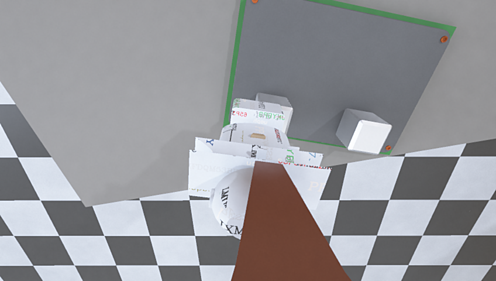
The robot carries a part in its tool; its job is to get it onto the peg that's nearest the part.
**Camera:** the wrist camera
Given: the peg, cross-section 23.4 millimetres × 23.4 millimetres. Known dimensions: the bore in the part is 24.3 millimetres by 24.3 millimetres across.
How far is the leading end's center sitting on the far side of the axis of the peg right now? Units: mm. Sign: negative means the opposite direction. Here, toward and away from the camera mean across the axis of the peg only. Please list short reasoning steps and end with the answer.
Leading end at [254, 123], peg at [272, 122]
Gap along the axis ≈ 5.8 mm
Pushed straight on, it lands at [254, 119]
Its miss has a component of 6.0 px to the near side
Scale that way ≈ 1.42 px/mm
Offset = 6.0 / 1.42 = 4.2 mm
Final answer: -4.2
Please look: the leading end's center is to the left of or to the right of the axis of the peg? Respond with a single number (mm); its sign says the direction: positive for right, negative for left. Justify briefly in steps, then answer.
Leading end at [254, 123], peg at [272, 122]
Gap along the axis ≈ 5.8 mm
Pushed straight on, it lands at [254, 119]
Its miss has a component of 17.7 px left
Scale that way ≈ 1.53 px/mm
Offset = 17.7 / 1.53 = 11.6 mm
Final answer: -11.6
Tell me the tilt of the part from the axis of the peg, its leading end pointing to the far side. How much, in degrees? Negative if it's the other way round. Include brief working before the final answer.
Leading end at [254, 123]
30 mm back along its center line: [255, 145]
If it were straight, that would be at [255, 144]
The difference has a component of 0.9 px to the far side
At about 1.73 px/mm, that's 0.9 / 1.73 = 0.5 mm
Its rear end leans asin(0.5 / 30) = 1° that way, so its leading end points to the near side
Final answer: -1
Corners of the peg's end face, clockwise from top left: [260, 106], [290, 111], [283, 138], [255, 133]
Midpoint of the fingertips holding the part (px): [262, 190]
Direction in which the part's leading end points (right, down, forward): [0.00, -0.46, 0.89]
